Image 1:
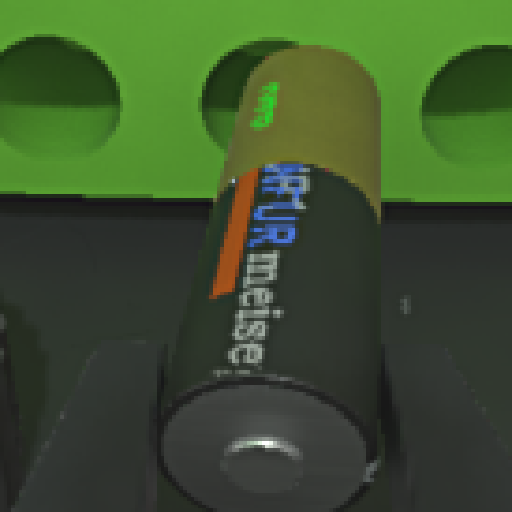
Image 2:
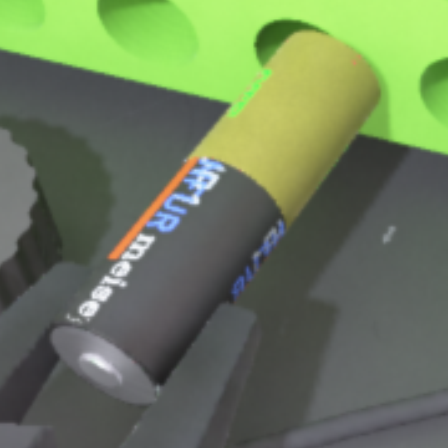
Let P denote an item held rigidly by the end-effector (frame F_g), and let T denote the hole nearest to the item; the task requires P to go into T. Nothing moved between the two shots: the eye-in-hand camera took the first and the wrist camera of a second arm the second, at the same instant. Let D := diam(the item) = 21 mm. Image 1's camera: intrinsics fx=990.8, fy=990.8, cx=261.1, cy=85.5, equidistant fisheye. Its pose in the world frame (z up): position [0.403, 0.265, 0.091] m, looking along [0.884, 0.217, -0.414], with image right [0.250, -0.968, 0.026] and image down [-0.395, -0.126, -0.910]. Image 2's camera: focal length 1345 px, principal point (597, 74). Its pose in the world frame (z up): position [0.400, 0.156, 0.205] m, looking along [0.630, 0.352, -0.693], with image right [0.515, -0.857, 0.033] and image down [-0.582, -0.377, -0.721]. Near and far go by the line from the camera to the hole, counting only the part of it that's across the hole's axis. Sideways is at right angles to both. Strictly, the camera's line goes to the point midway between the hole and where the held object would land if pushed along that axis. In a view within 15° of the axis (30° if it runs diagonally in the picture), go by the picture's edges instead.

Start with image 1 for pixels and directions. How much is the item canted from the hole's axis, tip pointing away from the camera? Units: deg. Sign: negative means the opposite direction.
-1
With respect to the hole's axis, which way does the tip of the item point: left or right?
right
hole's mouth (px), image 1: (271, 105)
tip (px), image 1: (311, 107)
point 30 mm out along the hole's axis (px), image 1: (276, 209)
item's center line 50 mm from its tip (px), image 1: (283, 322)
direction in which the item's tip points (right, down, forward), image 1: [0.10, -0.44, 0.89]
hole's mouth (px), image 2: (306, 62)
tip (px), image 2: (332, 72)
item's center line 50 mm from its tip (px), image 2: (178, 270)
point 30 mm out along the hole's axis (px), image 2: (234, 174)
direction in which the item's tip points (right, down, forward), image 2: [0.38, -0.66, 0.65]
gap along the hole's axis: 1.3 mm
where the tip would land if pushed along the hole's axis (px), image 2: (335, 67)
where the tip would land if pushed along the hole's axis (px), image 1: (311, 103)
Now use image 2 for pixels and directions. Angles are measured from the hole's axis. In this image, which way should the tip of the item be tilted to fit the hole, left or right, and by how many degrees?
Left, 5 degrees
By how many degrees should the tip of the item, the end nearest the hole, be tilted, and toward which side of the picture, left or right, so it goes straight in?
5° to the left
